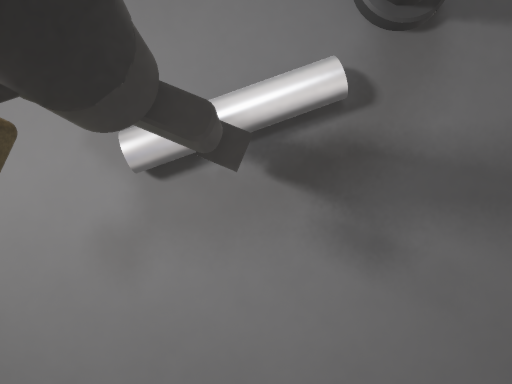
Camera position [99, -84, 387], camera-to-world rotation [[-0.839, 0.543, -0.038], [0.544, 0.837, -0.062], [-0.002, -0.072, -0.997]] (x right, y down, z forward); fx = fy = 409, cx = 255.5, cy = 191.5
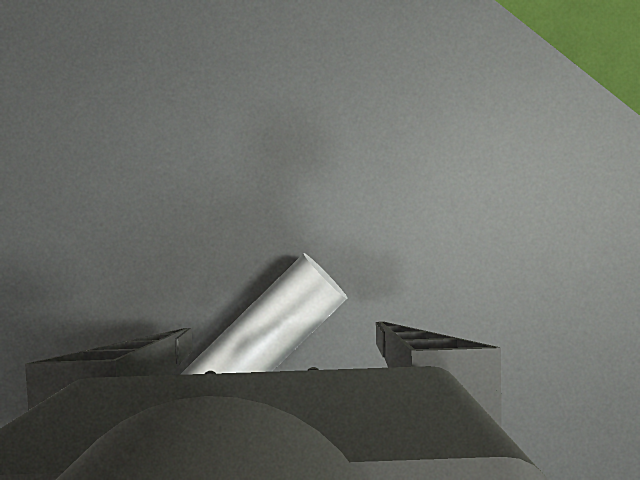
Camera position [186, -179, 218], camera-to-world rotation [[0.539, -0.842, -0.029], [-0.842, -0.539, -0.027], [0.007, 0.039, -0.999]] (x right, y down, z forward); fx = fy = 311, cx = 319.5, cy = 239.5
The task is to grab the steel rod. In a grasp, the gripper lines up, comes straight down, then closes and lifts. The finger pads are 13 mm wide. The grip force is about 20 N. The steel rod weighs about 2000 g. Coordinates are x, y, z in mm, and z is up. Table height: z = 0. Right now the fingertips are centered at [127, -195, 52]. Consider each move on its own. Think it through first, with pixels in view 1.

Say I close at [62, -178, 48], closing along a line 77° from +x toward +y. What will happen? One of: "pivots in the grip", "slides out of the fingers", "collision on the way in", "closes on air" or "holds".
Open fingertips: [213, 49] and [252, 158]
Their height above the table: 48 mm
Way in: clear.
Between the pads: nothing. They close 8 mm short of it.
Answer: closes on air

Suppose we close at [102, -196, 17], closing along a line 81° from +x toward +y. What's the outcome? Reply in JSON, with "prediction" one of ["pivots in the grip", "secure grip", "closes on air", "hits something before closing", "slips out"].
Open fingertips: [166, 73] and [209, 170]
Their height above the table: 17 mm
Way in: clear.
The fingers overlap it by 23 mm from their tips.
Width at the pads: 40 mm
Once gripped, the pads press on it about 5° from head-on.
Weight: about 2000 g
Center of mass: [234, 114], 41 mm horizontally from the middle of where it's gripped
That's more twist than the pads can resist.
Answer: {"prediction": "pivots in the grip"}
